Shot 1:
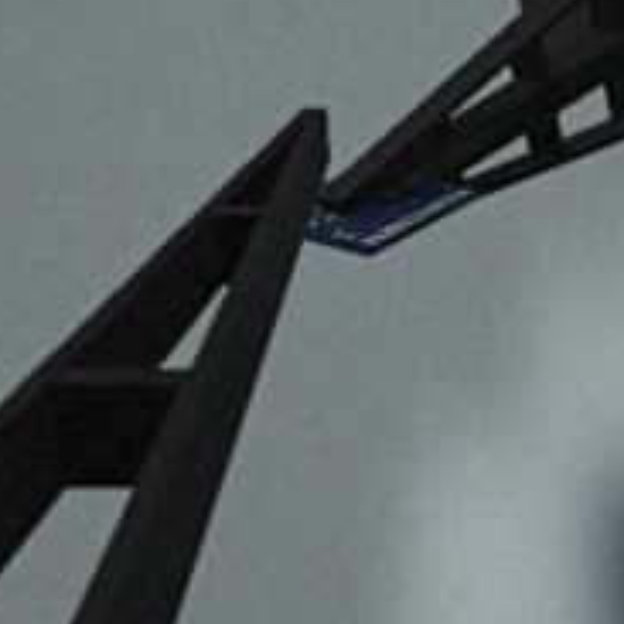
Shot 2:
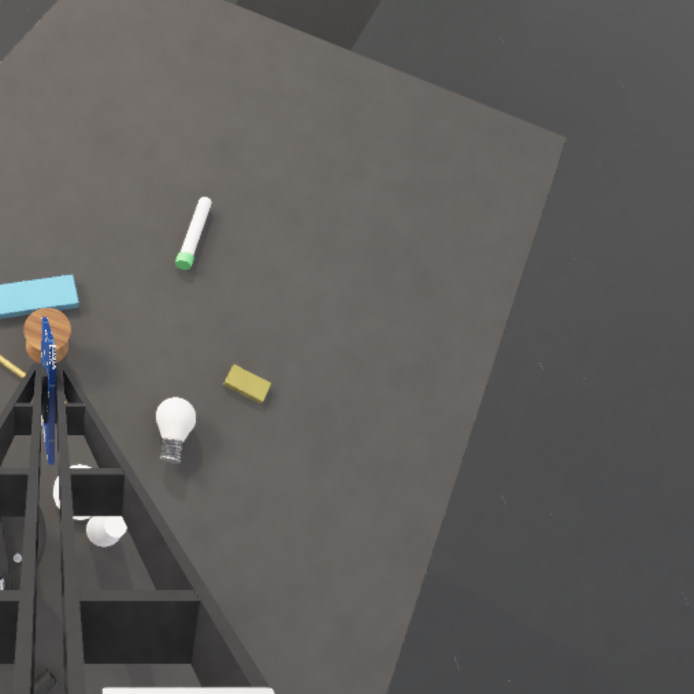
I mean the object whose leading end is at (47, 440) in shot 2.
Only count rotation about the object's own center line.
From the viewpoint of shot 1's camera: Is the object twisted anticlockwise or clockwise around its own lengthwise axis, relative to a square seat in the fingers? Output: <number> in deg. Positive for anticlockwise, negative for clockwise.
-5
